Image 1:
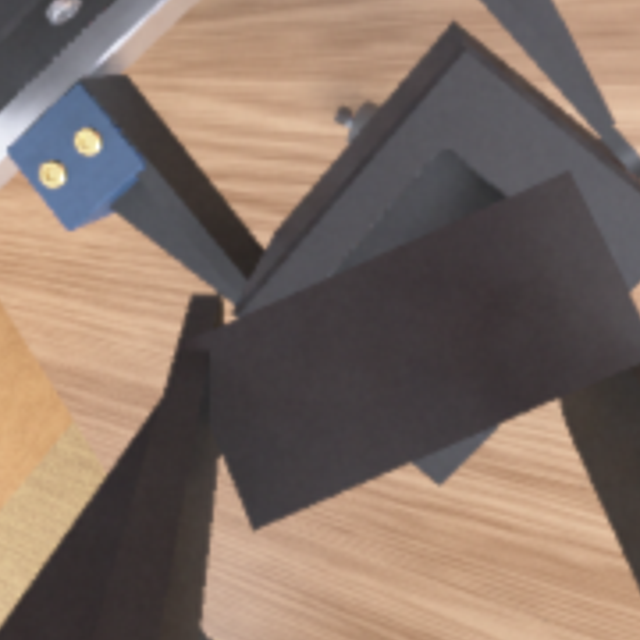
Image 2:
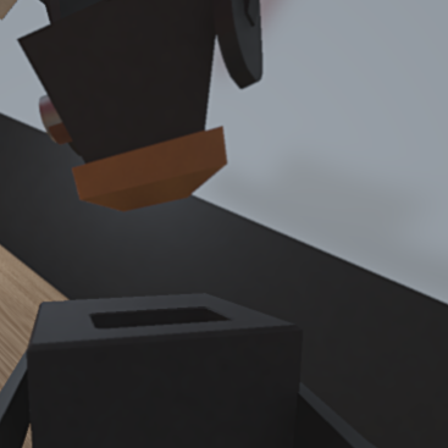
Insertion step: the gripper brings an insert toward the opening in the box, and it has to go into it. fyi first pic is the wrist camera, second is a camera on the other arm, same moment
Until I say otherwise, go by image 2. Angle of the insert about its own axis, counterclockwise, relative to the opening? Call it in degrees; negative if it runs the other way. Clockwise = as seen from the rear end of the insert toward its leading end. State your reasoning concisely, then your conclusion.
Across its leading end, its midline runs from [125, 210] to [188, 196]
Matched to the opening, that would run from [125, 211] to [185, 195]
So it's rolled about 25° clockwise
Answer: -25

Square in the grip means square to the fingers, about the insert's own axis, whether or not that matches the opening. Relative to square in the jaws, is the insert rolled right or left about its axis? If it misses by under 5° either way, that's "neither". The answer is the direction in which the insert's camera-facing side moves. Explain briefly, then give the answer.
Across its leading end, its midline runs from [125, 210] to [188, 196]
Square in the fingers, that would run from [130, 207] to [185, 198]
So it's rolled about 24° right
Answer: Right

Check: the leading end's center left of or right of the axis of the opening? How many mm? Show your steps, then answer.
Leading end at [155, 203], opening at [158, 316]
Gap along the axis ≈ 22.9 mm
Pushed straight in, it lands at [156, 319]
Its miss has a component of 2.2 px left
Scale that way ≈ 4.91 px/mm
Offset = 2.2 / 4.91 = 0.4 mm
Answer: Left, 0.4 mm

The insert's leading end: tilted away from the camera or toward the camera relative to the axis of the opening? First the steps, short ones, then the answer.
If it were straight, the insert would be seen about 96° from end-on
It's seen about 85° from end-on
Its rear end leans 96 - 85 = 11° toward the camera, so its leading end points away from the camera
Answer: Away

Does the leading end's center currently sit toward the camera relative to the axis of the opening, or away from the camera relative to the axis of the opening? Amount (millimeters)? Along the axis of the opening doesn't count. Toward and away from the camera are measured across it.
Toward, 2.5 mm

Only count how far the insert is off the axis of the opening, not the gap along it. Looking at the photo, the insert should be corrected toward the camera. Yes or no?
No

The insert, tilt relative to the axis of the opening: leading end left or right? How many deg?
Right, 11°
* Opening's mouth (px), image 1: [411, 256]
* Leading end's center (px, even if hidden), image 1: [400, 304]
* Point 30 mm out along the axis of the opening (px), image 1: [407, 354]
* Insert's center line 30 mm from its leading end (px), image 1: [411, 348]
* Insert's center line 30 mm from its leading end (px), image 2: [121, 21]
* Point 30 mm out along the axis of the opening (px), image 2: [158, 168]
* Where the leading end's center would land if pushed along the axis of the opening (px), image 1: [404, 239]
